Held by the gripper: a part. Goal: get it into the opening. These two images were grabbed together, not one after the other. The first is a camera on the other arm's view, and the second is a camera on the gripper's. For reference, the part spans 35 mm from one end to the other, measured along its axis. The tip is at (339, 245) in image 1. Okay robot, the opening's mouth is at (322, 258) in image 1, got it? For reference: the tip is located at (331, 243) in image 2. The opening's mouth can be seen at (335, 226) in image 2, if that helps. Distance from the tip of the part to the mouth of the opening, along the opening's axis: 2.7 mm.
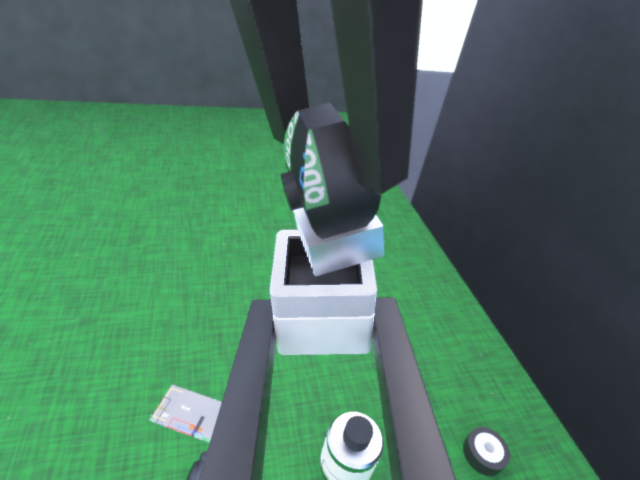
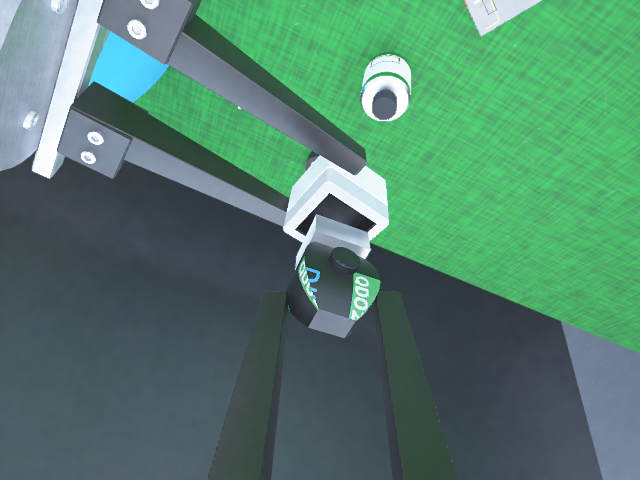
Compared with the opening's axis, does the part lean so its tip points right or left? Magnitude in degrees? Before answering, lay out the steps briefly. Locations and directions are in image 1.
Tip at (339, 245)
30 mm back along its center line: (323, 139)
If it were straight, that would be at (341, 136)
The difference has a component of 17.7 px left
At about 4.75 px/mm, that's 17.7 / 4.75 = 3.7 mm
Its rear end leans asin(3.7 / 30) = 7° that way, so its tip points right
Answer: right, 7°

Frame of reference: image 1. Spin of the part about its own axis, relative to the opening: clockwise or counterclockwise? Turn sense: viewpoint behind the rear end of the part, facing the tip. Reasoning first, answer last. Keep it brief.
Across its tip, its midline runs from (308, 254) to (370, 236)
Matched to the opening, that would run from (307, 248) to (371, 241)
So it's rolled about 15° counterclockwise
Answer: counterclockwise

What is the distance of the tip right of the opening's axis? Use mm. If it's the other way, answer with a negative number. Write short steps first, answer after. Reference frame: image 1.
Tip at (339, 245), opening at (322, 258)
Gap along the axis ≈ 2.7 mm
Pushed straight in, it lands at (339, 253)
Its miss has a component of 16.5 px right
Scale that way ≈ 3.84 px/mm
Offset = 16.5 / 3.84 = 4.3 mm
Answer: 4.3

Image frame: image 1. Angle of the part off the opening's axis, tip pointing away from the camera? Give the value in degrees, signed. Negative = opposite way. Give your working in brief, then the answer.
If it were straight, the part would be seen about 50° from end-on
It's seen about 49° from end-on
Its rear end leans 50 - 49 = 1° toward the camera, so its tip points away from the camera
Answer: 1

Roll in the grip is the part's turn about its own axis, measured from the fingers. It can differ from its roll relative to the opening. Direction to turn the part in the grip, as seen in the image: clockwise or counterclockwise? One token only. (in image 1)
counterclockwise

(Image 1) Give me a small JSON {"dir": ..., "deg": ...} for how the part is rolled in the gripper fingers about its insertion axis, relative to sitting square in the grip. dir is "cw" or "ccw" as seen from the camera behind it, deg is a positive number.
{"dir": "cw", "deg": 23}

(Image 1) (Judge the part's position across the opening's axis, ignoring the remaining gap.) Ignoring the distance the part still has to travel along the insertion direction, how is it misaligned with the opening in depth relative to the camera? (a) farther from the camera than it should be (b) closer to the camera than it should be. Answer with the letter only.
a
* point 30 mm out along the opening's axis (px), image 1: (320, 152)
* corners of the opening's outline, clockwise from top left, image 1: (289, 237), (355, 236), (360, 282), (285, 284)
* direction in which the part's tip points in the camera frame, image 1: [0.14, 0.75, 0.65]
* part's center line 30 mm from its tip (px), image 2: (331, 309)
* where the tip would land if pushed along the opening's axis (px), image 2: (331, 237)

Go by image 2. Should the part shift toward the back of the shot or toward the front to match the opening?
Toward the front

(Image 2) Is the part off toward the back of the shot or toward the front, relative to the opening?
Toward the back
